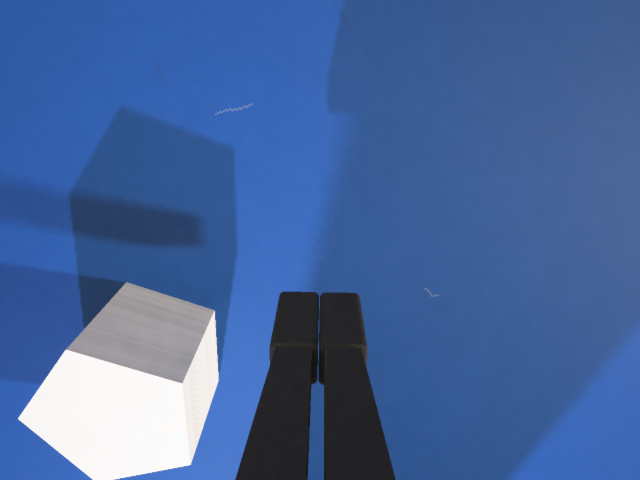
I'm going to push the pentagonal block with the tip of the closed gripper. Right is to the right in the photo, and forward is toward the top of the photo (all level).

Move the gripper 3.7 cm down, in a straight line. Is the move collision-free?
No

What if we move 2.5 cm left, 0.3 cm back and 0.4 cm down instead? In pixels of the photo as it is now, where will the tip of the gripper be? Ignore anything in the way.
(226, 310)

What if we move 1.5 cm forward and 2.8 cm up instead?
(317, 320)
